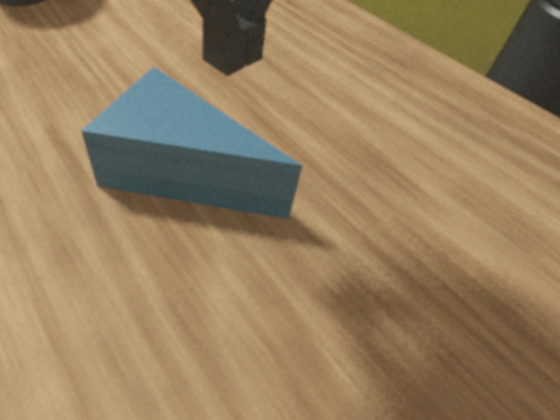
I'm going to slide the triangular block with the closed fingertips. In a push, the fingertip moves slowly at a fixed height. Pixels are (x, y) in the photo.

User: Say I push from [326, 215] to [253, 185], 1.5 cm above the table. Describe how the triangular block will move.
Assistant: It slides along with almost no turn.
